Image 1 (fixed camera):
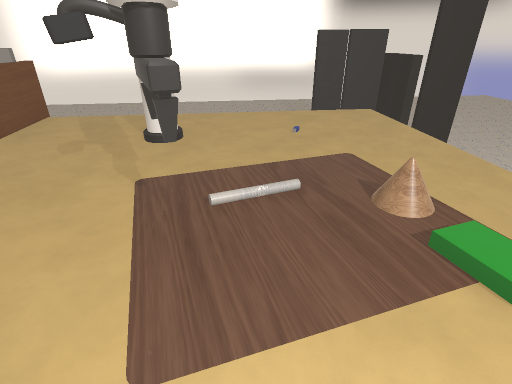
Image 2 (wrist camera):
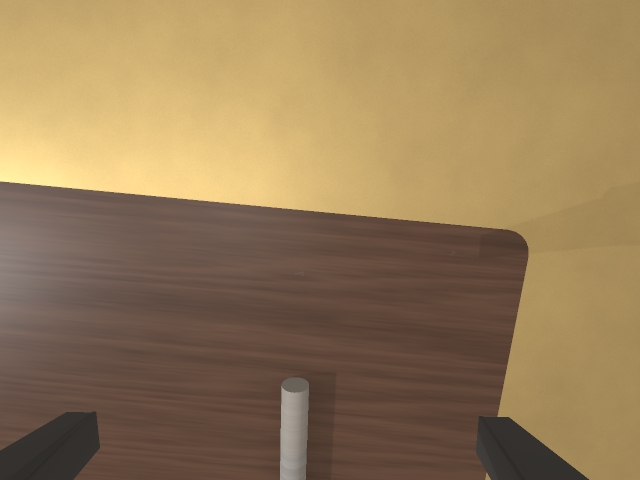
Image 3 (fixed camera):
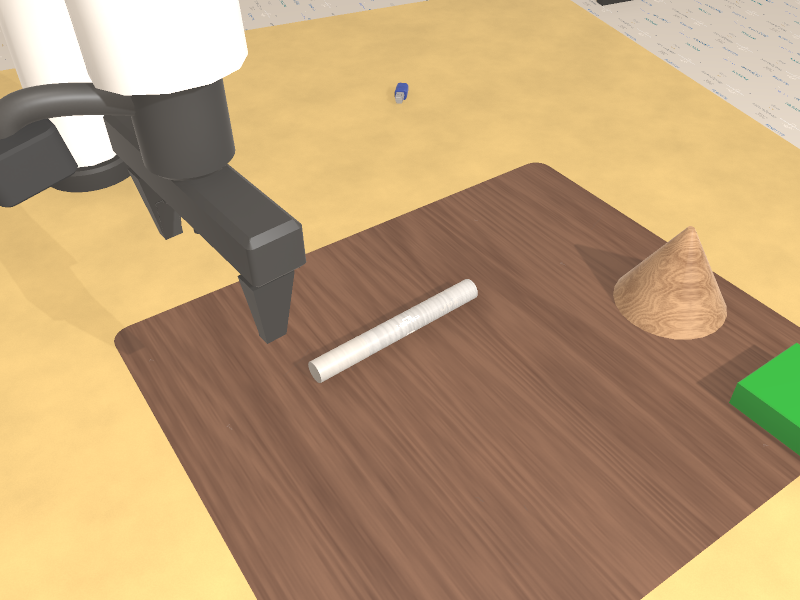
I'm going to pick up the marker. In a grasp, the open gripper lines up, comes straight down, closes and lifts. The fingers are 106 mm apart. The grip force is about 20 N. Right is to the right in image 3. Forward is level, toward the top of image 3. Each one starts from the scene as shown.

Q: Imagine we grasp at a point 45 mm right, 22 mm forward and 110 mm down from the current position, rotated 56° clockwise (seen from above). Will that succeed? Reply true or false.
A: false

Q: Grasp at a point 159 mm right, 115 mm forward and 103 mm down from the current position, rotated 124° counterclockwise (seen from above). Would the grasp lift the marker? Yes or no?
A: No

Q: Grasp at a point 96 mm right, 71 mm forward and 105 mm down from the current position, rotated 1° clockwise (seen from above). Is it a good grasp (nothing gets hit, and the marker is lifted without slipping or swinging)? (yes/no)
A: yes

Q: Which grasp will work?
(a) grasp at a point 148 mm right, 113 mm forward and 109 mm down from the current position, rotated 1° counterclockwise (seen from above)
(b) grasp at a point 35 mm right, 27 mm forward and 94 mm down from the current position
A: (a)

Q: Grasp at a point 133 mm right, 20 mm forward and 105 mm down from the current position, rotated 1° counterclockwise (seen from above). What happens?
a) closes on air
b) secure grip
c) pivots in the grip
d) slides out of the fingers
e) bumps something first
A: e

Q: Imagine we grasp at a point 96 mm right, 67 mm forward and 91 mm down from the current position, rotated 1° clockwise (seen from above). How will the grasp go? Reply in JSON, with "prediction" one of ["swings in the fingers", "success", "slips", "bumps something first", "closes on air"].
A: {"prediction": "closes on air"}

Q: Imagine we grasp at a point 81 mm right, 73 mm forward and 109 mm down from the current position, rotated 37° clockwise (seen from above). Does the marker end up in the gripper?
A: Yes.

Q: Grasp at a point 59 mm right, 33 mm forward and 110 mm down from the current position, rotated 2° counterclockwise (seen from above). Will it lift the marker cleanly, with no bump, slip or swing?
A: Yes.

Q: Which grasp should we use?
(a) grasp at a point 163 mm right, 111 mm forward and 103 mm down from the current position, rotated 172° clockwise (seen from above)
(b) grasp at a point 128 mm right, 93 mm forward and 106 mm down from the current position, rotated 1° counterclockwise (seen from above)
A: (b)

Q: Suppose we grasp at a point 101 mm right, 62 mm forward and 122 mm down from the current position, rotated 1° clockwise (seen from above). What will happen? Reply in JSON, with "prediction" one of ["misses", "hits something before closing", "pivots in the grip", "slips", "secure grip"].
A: {"prediction": "hits something before closing"}
